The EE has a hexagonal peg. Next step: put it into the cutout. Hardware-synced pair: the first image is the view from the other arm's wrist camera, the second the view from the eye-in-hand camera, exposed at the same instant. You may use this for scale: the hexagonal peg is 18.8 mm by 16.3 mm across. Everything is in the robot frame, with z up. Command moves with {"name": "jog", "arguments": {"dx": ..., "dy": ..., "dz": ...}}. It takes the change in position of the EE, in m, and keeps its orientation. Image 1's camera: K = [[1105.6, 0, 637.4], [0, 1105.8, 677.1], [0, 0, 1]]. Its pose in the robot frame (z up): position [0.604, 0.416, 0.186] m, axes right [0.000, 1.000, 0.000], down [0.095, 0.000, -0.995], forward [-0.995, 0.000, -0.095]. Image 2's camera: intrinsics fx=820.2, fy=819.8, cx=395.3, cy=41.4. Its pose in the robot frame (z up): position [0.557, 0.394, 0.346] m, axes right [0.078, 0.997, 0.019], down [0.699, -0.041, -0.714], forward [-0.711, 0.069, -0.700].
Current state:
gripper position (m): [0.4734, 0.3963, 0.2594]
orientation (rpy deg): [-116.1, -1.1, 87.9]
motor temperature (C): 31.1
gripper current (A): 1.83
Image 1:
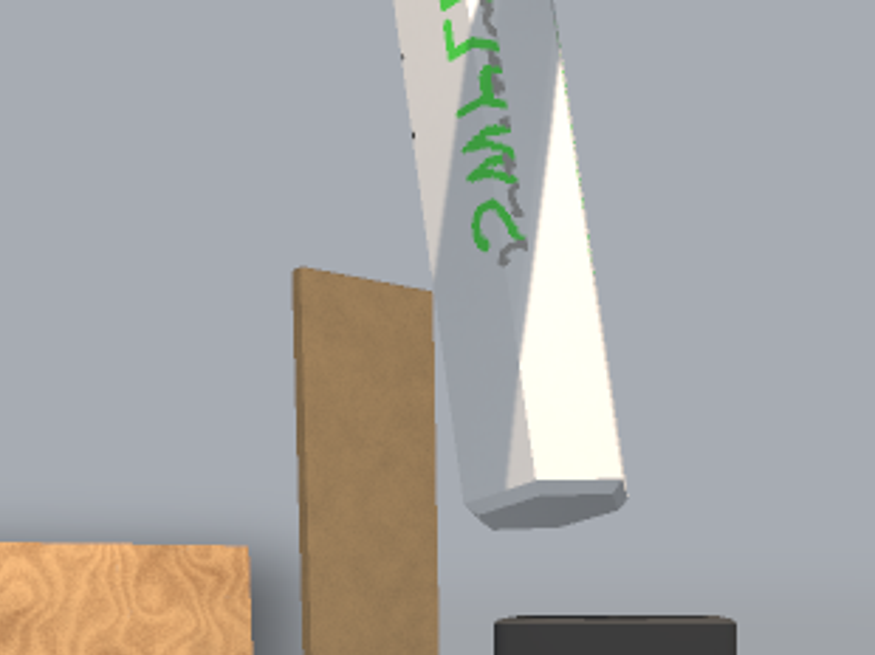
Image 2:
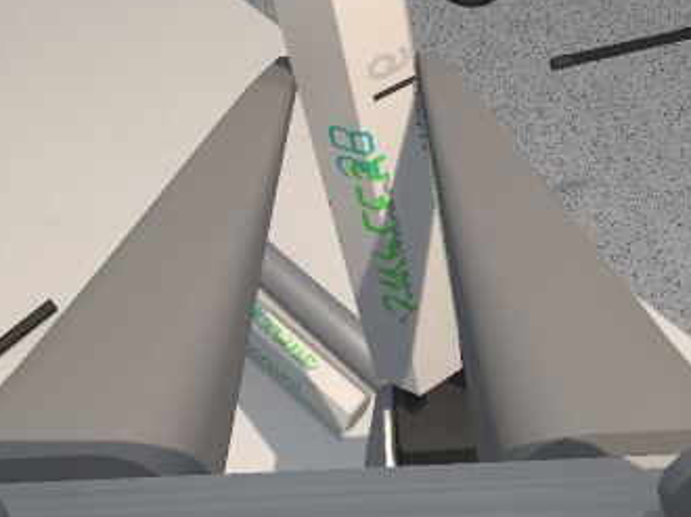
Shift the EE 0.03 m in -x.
{"name": "jog", "arguments": {"dx": -0.0300, "dy": 0.0000, "dz": 0.0000}}

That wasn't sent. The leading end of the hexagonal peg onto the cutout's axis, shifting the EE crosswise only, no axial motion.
{"name": "jog", "arguments": {"dx": 0.0009, "dy": 0.0070, "dz": 0.0000}}
